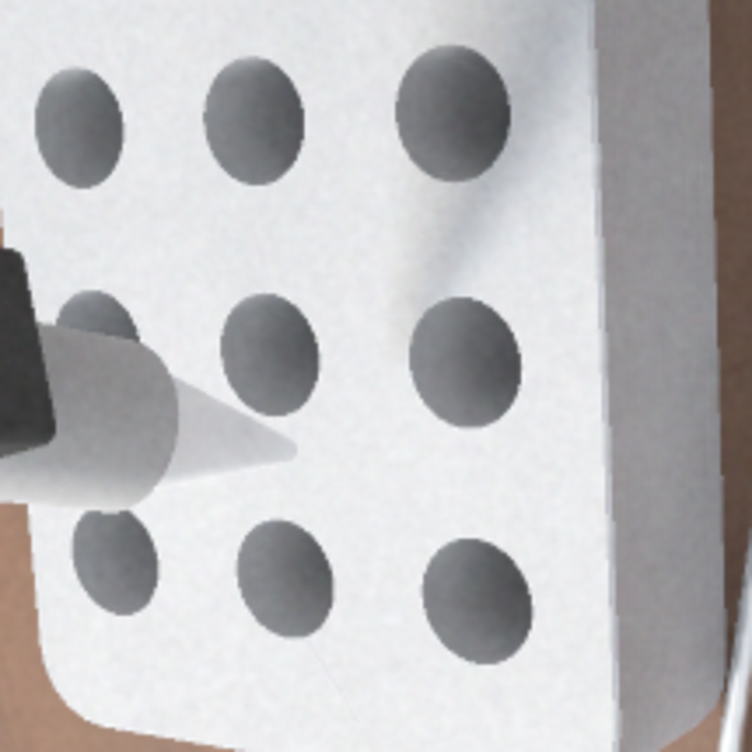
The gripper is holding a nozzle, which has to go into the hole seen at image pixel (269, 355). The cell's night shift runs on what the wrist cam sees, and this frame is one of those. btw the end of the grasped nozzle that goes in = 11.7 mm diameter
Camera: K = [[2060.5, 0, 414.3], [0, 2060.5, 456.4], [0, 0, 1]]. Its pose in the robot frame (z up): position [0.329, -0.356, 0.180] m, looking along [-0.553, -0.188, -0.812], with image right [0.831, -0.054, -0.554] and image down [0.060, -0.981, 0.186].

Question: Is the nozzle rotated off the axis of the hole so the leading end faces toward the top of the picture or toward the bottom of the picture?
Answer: down
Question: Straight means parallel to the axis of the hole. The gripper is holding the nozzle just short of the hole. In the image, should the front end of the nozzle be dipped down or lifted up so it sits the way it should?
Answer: up
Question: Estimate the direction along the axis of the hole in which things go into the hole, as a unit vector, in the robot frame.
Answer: [0.00, 0.00, -1.00]
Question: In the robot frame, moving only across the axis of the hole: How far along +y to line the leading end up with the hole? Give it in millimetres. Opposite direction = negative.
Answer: 7
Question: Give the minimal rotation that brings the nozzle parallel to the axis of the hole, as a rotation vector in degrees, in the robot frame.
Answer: [16, 4, 0]
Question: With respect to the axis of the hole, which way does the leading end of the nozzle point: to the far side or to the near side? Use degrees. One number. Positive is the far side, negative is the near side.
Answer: 0
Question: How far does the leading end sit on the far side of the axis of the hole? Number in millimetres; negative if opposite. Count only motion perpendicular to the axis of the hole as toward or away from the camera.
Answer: -8
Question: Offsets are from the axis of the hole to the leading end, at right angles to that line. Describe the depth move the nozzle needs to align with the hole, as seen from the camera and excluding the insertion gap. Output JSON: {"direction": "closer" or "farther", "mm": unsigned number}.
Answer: {"direction": "farther", "mm": 8}
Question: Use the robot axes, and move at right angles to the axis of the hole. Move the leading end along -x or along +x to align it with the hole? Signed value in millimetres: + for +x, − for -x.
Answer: -10
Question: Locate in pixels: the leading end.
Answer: [287, 450]
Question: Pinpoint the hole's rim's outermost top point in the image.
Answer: [252, 294]
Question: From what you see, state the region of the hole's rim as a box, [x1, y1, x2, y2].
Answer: [220, 293, 319, 416]
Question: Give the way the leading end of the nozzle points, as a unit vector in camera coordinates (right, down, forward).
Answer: [0.61, 0.09, 0.79]
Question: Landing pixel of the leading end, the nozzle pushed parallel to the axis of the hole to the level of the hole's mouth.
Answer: [354, 430]
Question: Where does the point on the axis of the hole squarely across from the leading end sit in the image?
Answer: [200, 371]
